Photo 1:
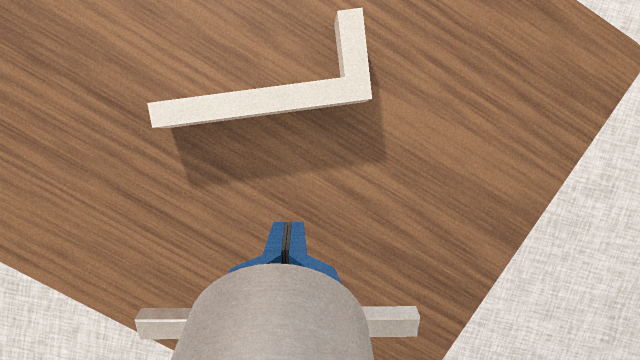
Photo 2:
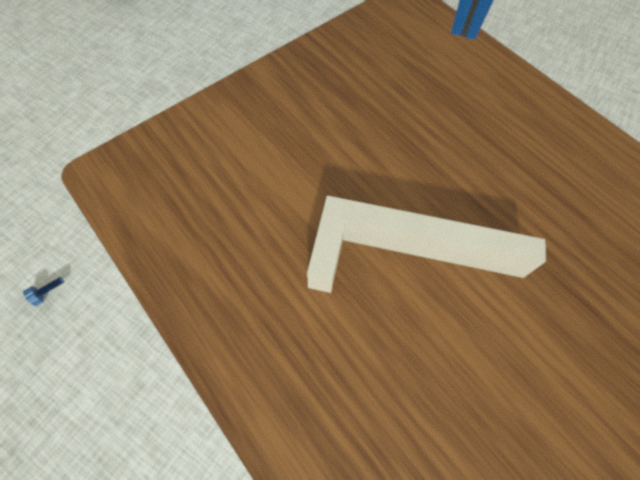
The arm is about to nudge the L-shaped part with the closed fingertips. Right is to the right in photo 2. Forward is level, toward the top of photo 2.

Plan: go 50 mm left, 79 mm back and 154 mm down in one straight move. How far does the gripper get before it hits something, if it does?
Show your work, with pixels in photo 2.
Path of the gripper's tip: (464, 32) to (358, 258)
Height above the table: 138 mm to -16 mm
After 124 mm, a finger hits the L-shaped part at (391, 209).
Answer: About 124 mm
